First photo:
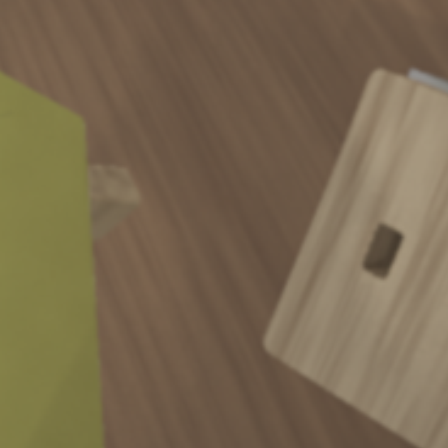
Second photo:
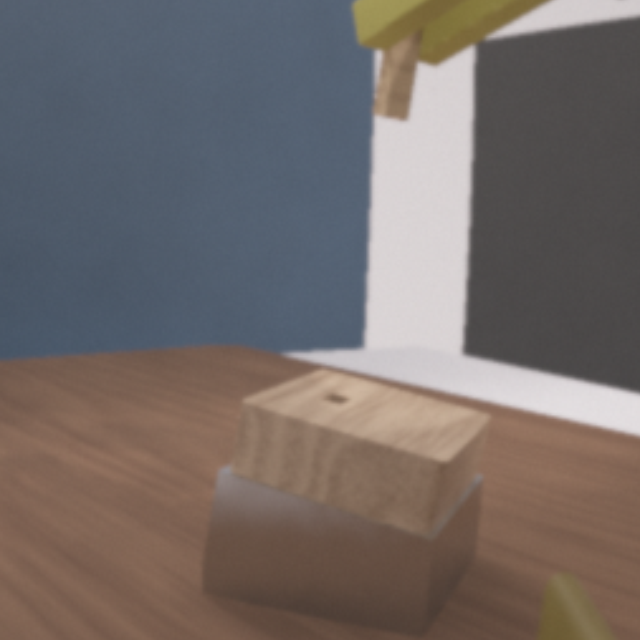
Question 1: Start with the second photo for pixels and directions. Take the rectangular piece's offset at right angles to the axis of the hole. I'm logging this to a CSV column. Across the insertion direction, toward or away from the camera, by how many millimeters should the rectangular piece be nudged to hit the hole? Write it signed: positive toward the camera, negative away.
7
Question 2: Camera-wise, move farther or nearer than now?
Nearer
